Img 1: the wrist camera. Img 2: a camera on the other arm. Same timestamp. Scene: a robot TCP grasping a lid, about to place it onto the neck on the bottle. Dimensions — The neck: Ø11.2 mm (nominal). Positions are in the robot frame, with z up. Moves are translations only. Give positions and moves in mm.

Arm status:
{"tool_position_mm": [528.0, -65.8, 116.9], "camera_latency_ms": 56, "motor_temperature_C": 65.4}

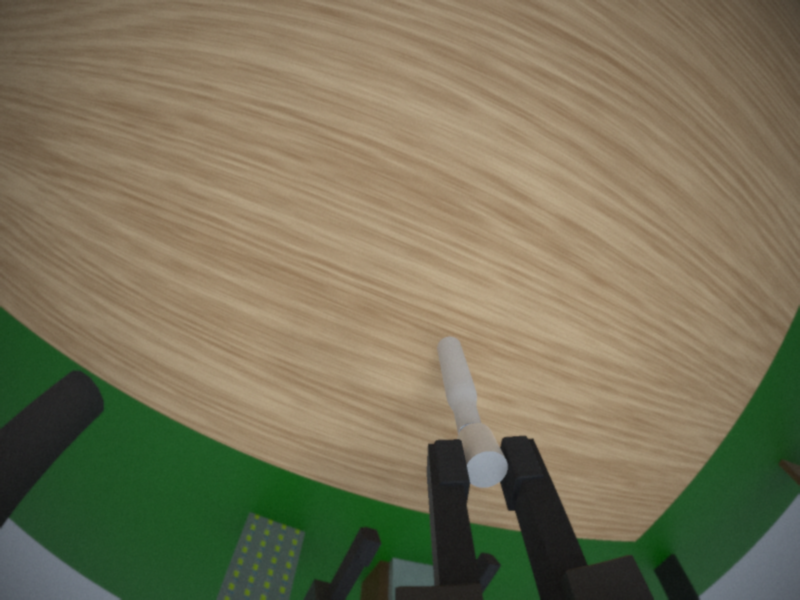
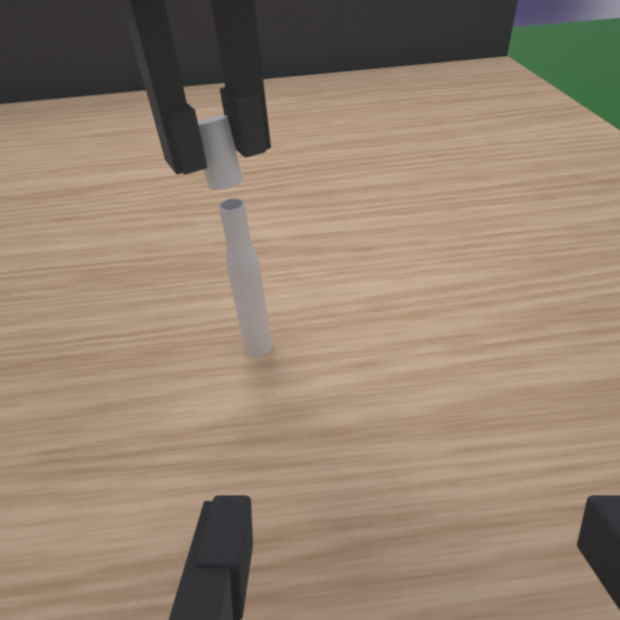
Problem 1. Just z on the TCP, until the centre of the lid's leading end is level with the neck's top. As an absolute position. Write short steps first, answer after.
Now at [528.0, -65.8, 116.9]
Move by [0.0, 0.0, -8.1]
x: 528.0 + 0.0 = 528.0
y: -65.8 + 0.0 = -65.8
z: 116.9 - 8.1 = 108.8
Answer: [528.0, -65.8, 108.8]

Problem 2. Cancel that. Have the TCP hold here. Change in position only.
[0.0, 0.0, 0.0]
